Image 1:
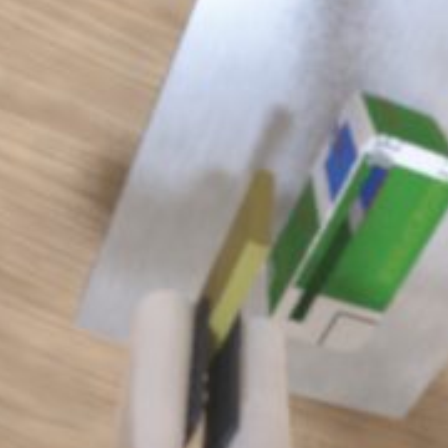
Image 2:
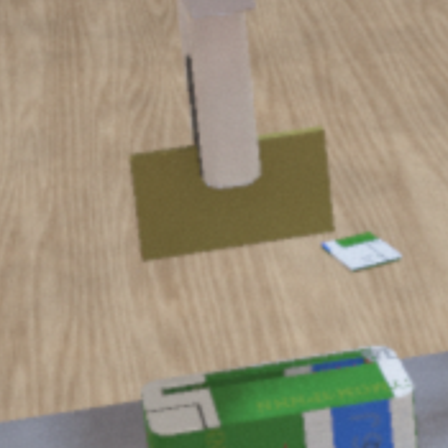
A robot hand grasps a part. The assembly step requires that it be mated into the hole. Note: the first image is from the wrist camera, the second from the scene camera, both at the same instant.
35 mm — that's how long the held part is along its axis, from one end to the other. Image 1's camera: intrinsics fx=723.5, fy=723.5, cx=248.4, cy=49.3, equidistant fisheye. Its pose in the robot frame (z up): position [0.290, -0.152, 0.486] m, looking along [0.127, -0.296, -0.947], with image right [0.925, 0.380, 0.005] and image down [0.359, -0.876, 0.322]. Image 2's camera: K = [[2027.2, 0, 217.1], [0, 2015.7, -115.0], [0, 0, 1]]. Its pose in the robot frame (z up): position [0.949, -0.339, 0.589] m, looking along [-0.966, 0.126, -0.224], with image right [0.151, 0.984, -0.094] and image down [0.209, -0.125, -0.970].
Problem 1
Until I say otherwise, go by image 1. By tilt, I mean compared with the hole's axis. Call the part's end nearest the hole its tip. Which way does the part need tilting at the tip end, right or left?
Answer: Left

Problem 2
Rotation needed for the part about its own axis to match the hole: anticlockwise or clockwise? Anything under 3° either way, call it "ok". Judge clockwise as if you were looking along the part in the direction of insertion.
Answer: ok

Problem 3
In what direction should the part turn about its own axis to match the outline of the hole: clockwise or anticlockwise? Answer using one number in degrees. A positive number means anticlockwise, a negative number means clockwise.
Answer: -1

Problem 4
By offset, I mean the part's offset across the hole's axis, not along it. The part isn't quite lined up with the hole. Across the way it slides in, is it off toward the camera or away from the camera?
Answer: toward

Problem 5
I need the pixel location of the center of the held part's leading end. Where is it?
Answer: (222, 265)

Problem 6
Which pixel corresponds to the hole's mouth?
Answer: (335, 250)

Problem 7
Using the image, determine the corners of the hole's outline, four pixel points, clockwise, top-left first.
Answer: (373, 165), (389, 170), (301, 324), (286, 320)

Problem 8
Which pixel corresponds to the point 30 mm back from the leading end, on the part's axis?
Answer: (210, 334)

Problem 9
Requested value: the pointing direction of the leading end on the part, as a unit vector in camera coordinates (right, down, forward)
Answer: [0.06, -0.29, 0.95]

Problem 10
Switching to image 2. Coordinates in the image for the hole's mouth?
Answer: (264, 374)

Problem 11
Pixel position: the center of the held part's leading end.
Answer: (238, 244)

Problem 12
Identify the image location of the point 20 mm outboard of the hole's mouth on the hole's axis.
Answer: (258, 316)

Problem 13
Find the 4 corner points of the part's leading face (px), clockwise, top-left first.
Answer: (141, 257), (332, 227), (335, 232), (142, 262)

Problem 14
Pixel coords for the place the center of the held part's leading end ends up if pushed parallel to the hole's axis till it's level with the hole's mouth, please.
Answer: (246, 323)

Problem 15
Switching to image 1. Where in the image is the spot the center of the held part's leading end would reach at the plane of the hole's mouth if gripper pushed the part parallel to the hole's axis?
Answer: (224, 212)

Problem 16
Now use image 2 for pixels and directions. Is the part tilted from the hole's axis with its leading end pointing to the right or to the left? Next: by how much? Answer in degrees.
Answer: Right, 1°
